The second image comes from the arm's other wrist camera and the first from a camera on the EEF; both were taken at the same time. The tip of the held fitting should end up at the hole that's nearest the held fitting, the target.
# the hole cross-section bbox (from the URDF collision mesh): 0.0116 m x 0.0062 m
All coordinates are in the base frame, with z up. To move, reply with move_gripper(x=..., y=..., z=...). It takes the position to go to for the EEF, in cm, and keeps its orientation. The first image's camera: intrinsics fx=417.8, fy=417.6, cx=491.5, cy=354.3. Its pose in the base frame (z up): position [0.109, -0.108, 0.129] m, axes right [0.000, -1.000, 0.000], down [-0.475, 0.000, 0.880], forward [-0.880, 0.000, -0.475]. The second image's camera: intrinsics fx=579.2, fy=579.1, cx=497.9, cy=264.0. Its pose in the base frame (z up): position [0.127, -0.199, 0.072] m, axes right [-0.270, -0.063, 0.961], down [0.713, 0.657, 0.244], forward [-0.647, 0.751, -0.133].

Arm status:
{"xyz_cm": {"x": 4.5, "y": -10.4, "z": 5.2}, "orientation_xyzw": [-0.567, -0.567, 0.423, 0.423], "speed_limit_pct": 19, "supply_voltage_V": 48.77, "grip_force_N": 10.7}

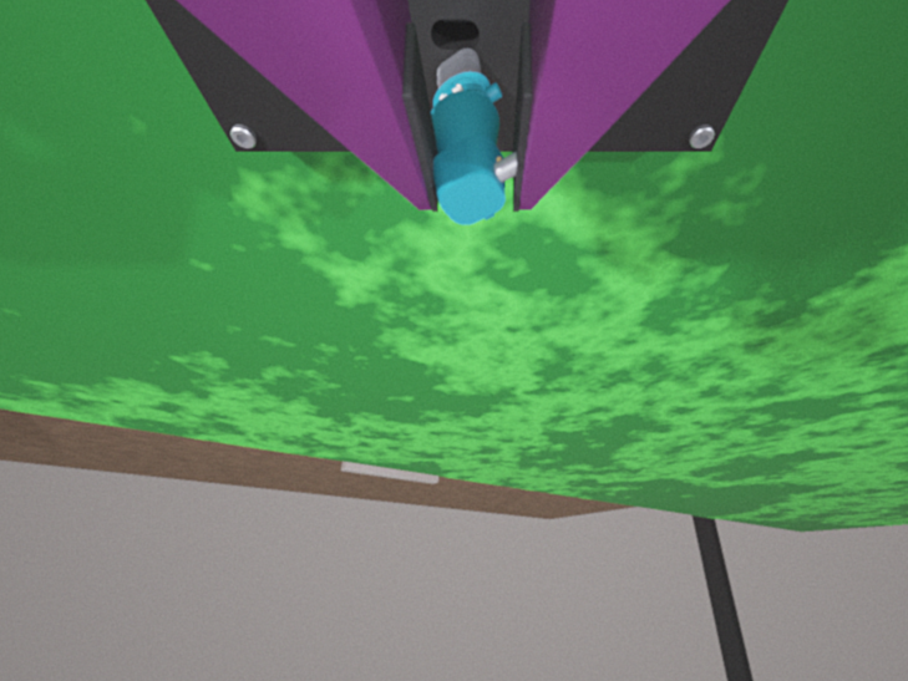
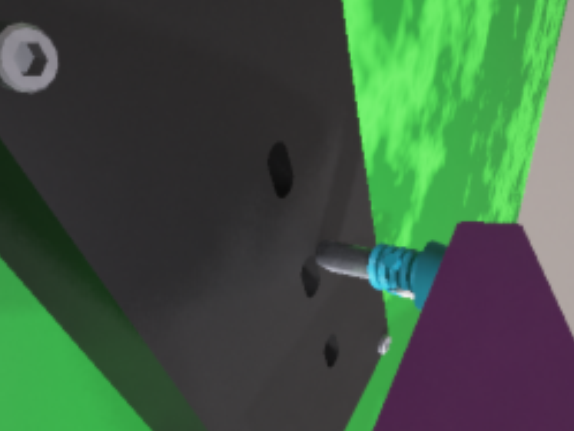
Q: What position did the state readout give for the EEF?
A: {"x": 4.5, "y": -10.4, "z": 5.2}
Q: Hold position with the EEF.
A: move_gripper(x=4.5, y=-10.4, z=5.2)
